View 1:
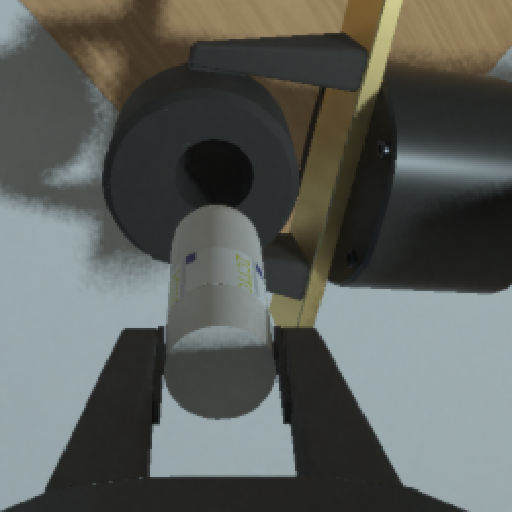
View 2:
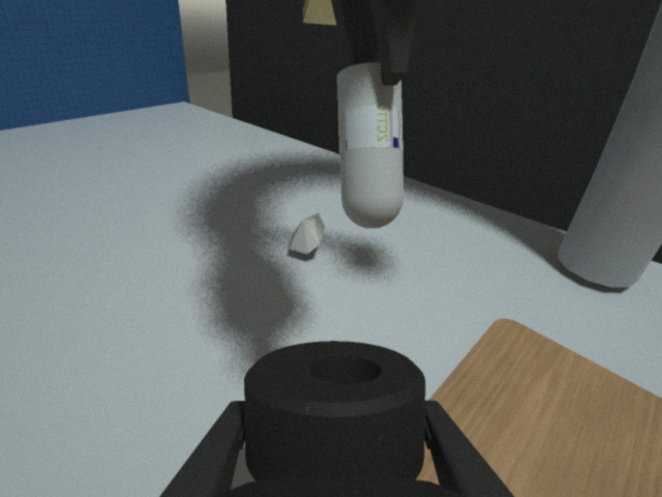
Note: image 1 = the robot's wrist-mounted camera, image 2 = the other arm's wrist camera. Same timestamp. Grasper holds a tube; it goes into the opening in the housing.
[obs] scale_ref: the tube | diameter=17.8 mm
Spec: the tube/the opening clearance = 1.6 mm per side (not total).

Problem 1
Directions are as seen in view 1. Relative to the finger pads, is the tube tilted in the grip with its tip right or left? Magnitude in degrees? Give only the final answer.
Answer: 0 degrees
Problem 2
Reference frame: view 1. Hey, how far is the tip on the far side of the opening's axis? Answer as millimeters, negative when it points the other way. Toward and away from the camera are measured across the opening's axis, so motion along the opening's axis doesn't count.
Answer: -8.1
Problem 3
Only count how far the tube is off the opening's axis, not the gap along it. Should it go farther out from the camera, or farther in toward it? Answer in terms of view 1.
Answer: Farther out from the camera, 8.1 mm.
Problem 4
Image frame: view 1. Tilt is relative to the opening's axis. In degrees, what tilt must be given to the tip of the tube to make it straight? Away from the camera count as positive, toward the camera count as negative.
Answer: +2°
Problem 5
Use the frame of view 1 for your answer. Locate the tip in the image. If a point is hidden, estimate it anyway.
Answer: (215, 226)
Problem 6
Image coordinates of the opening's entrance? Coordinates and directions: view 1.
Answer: (214, 176)
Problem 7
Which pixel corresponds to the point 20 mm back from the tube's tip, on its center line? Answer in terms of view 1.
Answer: (217, 284)
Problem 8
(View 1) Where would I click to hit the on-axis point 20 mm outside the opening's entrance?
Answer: (215, 213)
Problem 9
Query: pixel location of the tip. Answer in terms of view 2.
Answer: (372, 228)
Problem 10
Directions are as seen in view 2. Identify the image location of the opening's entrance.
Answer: (345, 369)
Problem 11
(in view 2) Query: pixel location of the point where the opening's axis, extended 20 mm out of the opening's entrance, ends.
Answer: (345, 301)
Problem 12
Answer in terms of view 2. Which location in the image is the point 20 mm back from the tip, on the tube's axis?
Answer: (371, 158)
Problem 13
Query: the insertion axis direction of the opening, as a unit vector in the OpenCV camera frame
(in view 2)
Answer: [0.00, 1.00, 0.07]
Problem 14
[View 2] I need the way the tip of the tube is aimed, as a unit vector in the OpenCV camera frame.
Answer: [0.04, 1.00, 0.08]
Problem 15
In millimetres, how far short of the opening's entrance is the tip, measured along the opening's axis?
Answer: 41.0 mm
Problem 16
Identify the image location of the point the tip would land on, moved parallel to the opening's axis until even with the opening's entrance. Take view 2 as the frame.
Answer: (371, 366)
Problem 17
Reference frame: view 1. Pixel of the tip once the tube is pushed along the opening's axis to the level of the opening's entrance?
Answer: (213, 148)
